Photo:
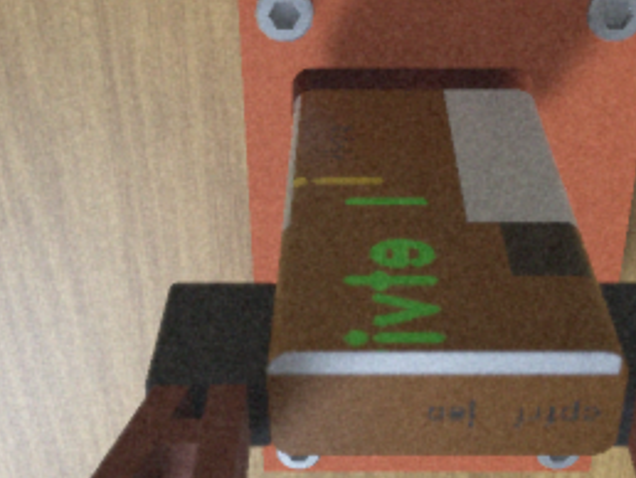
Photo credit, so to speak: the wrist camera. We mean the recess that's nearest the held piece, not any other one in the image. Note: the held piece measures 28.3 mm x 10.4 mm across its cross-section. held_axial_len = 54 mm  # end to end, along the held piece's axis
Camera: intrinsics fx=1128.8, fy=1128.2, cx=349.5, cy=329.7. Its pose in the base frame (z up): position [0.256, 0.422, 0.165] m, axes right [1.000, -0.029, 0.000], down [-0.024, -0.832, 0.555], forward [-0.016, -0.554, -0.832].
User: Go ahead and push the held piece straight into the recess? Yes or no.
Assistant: Yes. It's lined up and straight, so slide it straight in.
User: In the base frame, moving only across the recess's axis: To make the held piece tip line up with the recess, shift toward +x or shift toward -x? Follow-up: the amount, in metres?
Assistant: 0.000 m
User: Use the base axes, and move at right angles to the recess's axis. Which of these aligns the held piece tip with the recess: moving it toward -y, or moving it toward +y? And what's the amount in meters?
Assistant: 0.000 m
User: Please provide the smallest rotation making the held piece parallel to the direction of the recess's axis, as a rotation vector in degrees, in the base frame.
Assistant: [0, 0, 0]
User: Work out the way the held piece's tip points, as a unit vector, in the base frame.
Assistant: [0.00, 0.00, -1.00]
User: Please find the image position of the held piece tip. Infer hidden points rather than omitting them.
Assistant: (413, 131)
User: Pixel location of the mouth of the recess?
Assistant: (411, 112)
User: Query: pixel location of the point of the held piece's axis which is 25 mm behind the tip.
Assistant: (425, 232)
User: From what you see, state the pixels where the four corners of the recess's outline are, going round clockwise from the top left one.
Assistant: (291, 67), (533, 67), (525, 155), (293, 155)
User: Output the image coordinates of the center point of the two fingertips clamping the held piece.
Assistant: (429, 313)
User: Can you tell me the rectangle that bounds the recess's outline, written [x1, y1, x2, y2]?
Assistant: [291, 67, 533, 155]
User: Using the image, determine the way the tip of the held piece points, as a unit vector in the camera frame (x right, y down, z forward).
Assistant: [0.00, -0.56, 0.83]
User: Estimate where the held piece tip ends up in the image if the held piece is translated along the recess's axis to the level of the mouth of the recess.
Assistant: (411, 110)
